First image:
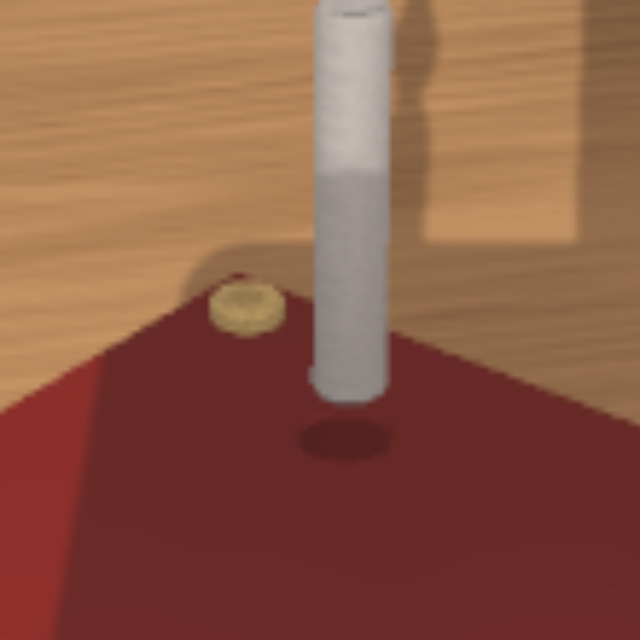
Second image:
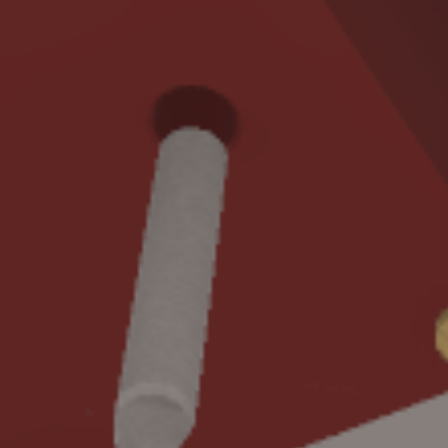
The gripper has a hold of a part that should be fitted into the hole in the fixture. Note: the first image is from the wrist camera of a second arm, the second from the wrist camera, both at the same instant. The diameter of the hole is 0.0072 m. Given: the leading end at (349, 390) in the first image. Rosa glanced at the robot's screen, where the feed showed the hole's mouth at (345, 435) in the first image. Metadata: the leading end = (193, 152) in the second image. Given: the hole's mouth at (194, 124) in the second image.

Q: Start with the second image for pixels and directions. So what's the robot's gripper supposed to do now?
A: It's lined up and straight, so slide it straight in.
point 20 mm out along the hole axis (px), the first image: (348, 209)
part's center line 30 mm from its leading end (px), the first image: (353, 42)
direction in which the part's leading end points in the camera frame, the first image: [-0.02, 0.89, 0.46]
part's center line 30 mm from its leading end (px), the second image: (158, 389)
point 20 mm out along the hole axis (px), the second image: (173, 269)
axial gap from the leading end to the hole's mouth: 0.0040 m
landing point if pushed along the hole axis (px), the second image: (197, 125)
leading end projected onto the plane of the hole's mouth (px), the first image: (348, 434)
